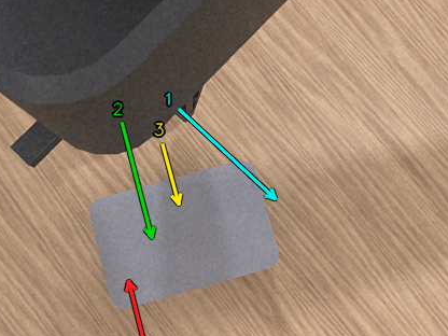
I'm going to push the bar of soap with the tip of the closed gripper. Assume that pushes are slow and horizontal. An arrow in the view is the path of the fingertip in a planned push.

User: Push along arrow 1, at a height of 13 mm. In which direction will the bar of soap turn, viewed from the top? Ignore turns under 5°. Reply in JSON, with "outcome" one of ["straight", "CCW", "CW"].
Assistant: {"outcome": "CW"}
